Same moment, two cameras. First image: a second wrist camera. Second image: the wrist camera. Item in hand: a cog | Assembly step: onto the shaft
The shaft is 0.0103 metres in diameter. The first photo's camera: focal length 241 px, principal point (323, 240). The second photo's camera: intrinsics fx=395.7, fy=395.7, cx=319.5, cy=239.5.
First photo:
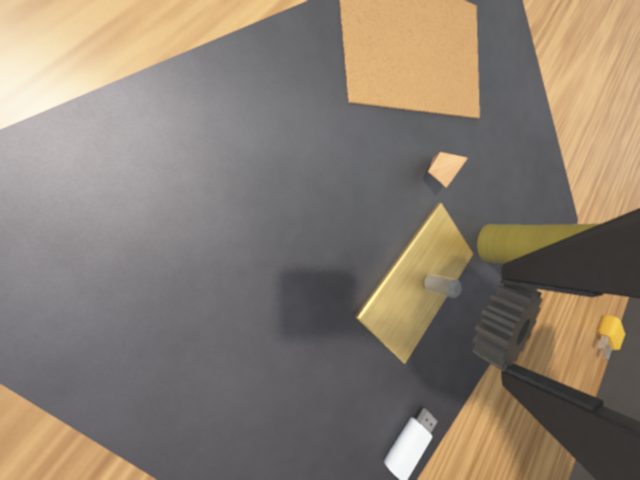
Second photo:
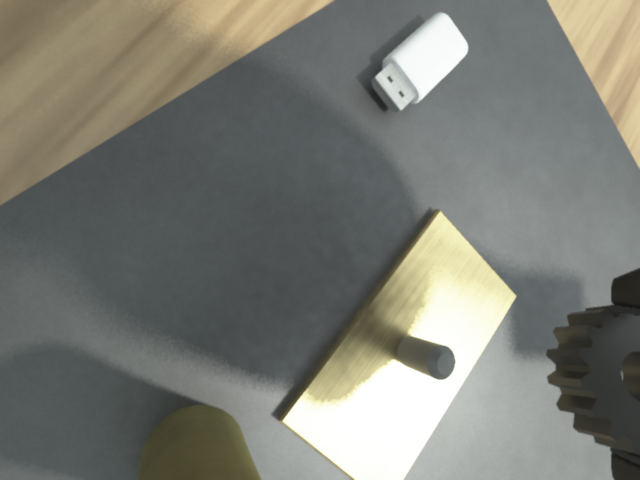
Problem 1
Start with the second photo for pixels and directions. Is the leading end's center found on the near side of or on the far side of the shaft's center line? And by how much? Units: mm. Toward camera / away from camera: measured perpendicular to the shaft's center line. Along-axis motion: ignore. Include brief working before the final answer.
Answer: The second photo: leading end at (604, 374), shaft at (446, 364)
The first photo: leading end at (493, 318), shaft at (457, 289)
Let g be the gap along the axis, d the offset away from the second photo's camera, and s the offset downward in the second photo
s ≈ -9.1 mm
In the second photo it looks 34.5 mm out along the axis: 0.65 g + 0.76 d + 0.04 s = 34.5
In the first photo it looks 13.8 mm out along the axis: 0.84 g - 0.55 d + 0.04 s = 13.8
Solving: g = 30.1 mm, d = 20.2 mm
Answer: Far side, 20.2 mm
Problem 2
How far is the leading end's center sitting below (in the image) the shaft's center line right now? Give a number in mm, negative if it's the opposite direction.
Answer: -9.1
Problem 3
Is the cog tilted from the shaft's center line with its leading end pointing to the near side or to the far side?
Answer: Far side
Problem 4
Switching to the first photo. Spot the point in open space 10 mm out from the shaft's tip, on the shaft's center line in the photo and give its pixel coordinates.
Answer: (476, 294)
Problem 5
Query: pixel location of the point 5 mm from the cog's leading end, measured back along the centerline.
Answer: (508, 325)
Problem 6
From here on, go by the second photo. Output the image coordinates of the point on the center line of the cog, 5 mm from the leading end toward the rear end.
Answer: (623, 375)
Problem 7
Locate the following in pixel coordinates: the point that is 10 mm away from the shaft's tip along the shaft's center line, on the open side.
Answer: (471, 373)
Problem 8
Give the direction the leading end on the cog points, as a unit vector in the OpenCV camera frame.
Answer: [-0.20, 0.26, 0.94]
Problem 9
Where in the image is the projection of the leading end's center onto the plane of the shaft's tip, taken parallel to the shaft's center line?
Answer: (503, 349)
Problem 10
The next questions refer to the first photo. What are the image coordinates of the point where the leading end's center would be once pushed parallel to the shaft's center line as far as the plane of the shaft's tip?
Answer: (429, 297)
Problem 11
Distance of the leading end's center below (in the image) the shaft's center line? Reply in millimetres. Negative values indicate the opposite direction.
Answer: +8.2
